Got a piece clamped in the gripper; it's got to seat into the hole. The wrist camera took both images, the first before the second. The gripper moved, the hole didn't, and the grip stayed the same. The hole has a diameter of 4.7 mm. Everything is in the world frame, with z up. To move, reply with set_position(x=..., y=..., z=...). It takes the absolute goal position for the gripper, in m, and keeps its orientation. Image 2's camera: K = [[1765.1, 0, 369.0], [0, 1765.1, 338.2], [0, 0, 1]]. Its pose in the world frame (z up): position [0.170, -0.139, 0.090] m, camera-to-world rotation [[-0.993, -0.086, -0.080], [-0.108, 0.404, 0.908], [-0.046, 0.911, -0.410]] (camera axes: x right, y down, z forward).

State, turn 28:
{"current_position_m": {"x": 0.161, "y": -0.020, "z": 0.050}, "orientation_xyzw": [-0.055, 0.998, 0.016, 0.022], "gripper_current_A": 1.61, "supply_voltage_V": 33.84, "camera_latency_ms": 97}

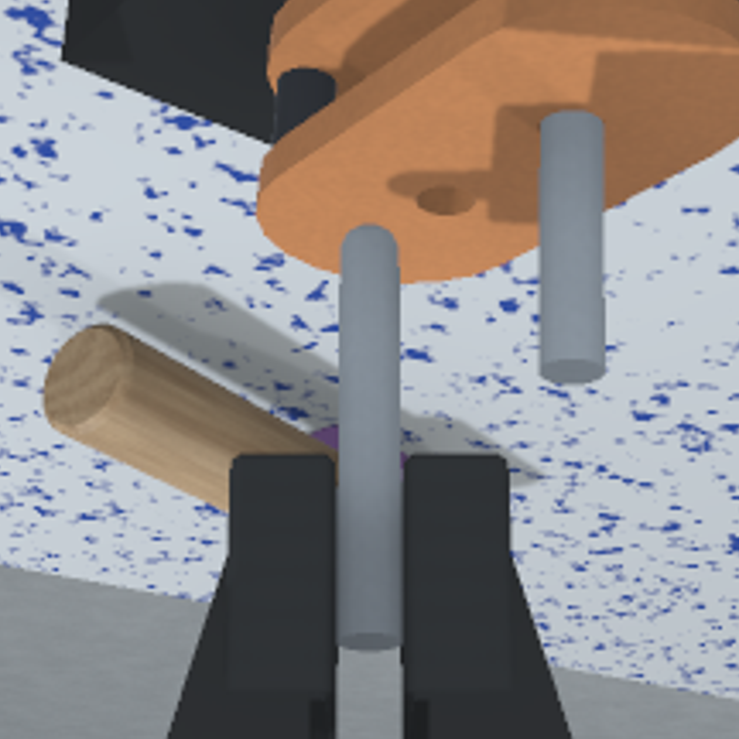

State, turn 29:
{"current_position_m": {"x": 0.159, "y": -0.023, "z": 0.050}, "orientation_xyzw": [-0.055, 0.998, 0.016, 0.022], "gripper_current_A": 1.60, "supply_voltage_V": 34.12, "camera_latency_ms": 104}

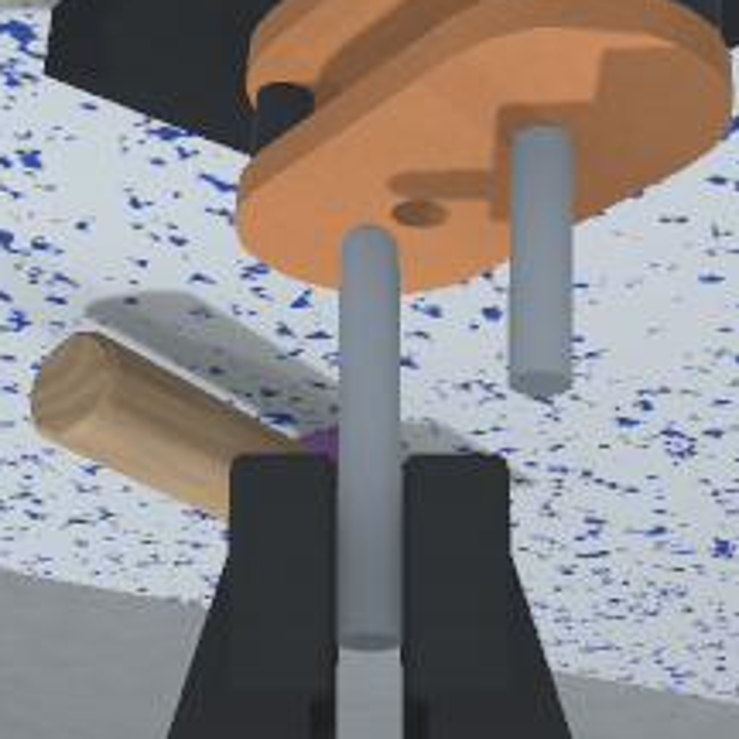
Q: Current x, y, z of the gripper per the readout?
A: {"x": 0.159, "y": -0.023, "z": 0.050}

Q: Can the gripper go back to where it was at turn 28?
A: set_position(x=0.161, y=-0.020, z=0.050)
